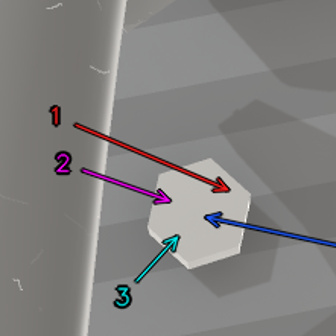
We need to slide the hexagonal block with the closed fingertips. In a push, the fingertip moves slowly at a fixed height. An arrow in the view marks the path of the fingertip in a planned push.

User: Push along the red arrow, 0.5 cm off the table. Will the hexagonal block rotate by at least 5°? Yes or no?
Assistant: Yes
